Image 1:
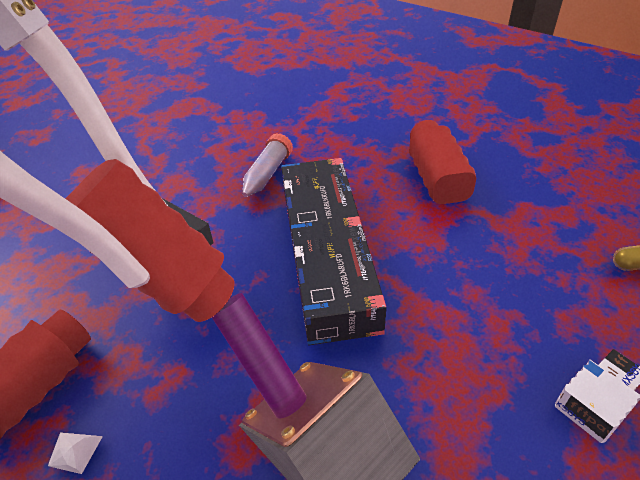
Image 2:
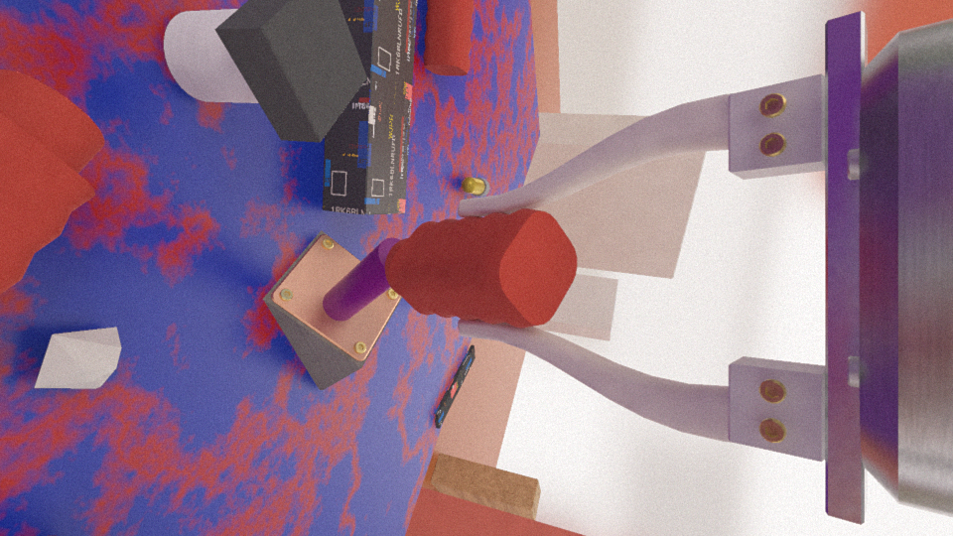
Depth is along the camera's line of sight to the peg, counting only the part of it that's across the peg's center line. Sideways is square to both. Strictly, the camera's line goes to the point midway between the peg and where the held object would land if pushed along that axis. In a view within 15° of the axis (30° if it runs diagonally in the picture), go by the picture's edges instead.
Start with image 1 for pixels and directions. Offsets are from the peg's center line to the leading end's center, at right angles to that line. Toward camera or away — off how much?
7.4 mm toward the camera.

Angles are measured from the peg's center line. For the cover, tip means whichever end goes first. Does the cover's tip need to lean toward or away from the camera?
It needs to lean toward the camera.

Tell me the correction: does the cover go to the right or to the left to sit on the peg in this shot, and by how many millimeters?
To the right, 3.4 millimeters

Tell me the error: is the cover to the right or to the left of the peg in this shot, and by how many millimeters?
To the left, 3.4 millimeters

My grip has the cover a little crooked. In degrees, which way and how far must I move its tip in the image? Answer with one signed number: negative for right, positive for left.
14°

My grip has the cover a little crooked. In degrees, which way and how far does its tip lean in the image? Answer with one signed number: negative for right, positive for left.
-14°
